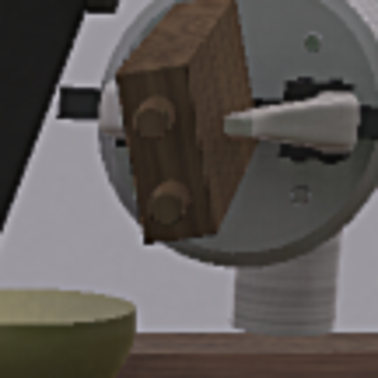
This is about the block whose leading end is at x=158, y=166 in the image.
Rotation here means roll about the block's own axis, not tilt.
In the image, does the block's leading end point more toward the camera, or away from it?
toward
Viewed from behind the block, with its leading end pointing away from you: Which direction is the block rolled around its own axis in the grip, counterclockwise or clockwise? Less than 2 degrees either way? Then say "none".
clockwise
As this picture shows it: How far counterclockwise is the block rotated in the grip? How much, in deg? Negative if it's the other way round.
+12
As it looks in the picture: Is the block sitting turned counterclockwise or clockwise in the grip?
counterclockwise
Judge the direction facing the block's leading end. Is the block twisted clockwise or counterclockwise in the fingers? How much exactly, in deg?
12 degrees counterclockwise
